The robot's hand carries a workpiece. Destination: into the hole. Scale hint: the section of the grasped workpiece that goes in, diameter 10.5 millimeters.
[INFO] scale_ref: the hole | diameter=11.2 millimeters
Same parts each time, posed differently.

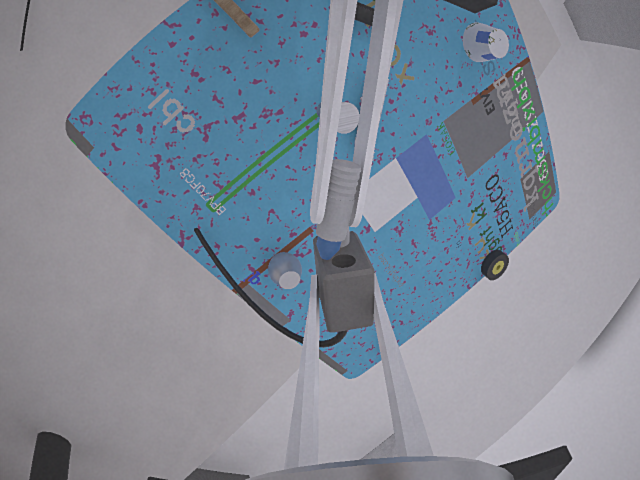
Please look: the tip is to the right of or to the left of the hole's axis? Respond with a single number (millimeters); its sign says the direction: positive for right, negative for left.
-8.1
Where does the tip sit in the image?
[325, 256]
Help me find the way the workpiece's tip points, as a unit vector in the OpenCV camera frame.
[-0.18, 0.87, 0.46]

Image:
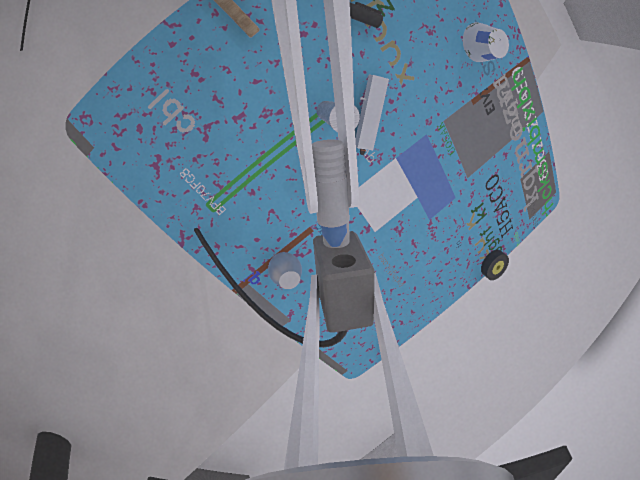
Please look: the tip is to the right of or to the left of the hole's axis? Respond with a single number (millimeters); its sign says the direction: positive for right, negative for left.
-3.3
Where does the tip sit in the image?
[335, 244]
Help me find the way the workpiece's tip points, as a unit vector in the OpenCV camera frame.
[0.09, 0.86, 0.50]
